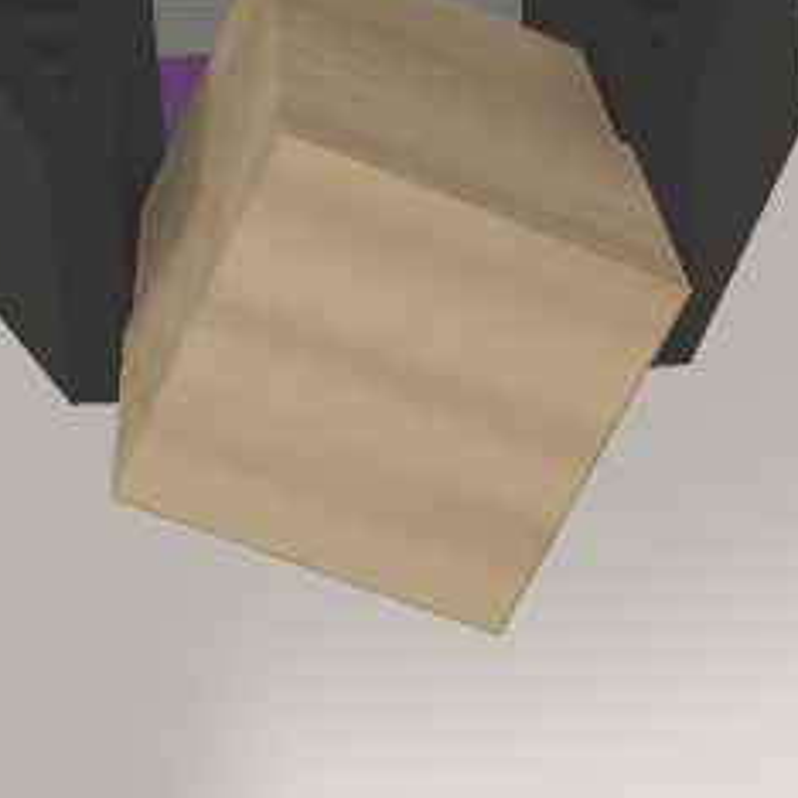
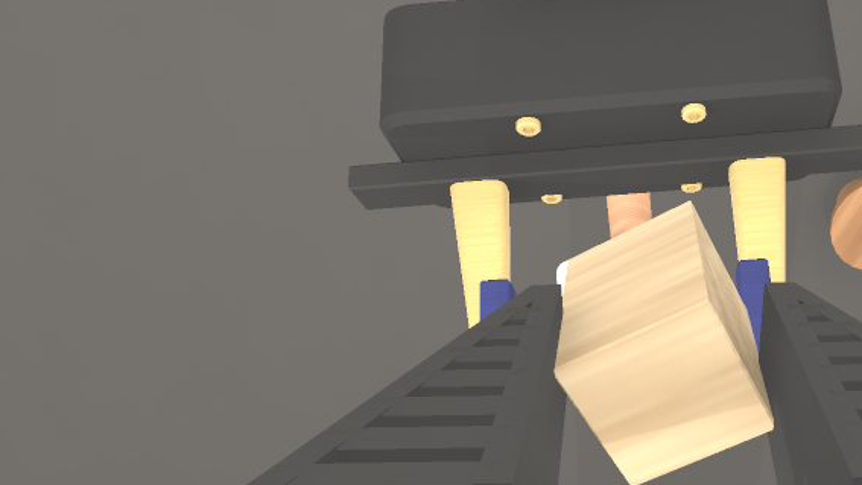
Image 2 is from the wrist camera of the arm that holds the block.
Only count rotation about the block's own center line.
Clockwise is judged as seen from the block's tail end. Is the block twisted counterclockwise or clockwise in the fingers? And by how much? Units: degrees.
Counterclockwise, 27°

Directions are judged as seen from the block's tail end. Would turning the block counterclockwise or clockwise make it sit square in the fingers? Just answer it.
Clockwise

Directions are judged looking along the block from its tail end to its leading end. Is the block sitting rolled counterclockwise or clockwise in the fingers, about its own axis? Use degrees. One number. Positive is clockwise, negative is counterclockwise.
-27
